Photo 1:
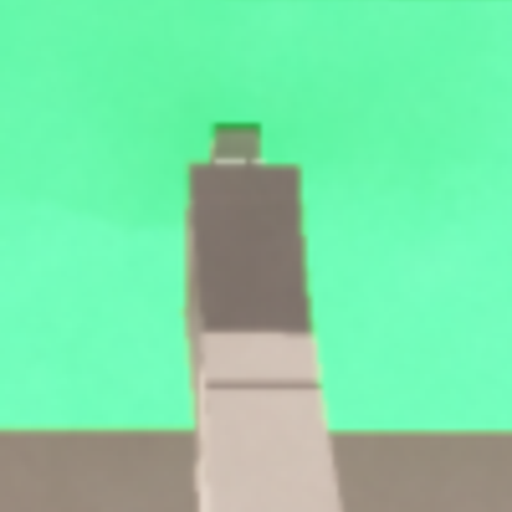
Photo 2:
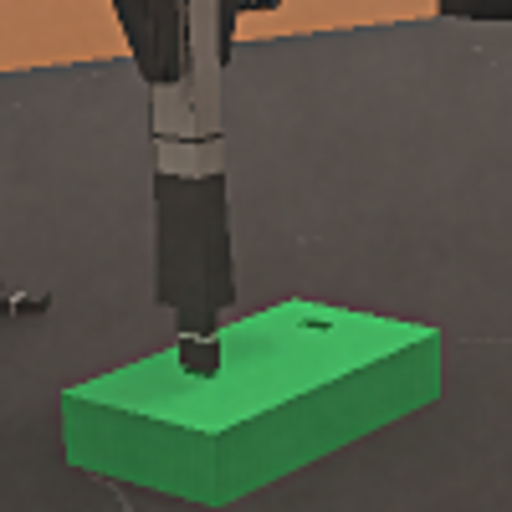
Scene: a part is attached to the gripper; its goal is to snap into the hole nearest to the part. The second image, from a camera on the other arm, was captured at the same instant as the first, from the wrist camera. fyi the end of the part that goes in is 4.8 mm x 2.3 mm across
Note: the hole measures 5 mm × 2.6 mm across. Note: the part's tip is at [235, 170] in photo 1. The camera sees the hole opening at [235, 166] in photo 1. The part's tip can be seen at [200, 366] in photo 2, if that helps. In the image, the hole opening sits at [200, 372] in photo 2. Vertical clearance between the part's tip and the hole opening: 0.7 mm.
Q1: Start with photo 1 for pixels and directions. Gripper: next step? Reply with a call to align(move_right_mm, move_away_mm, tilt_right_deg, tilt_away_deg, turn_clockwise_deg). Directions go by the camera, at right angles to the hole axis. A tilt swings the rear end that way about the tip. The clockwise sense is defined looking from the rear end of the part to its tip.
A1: align(0.0, 0.1, 0, 0, 0)
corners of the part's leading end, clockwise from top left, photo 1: [213, 128], [258, 128], [255, 212], [211, 212]
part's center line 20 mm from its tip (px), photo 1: [250, 350]
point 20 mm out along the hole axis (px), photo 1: [251, 344]
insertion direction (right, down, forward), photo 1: [-0.05, -0.32, 0.95]
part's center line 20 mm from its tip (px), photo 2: [191, 213]
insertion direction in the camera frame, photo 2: [0.03, 0.92, 0.40]
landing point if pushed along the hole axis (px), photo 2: [200, 372]
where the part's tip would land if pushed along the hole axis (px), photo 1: [234, 165]
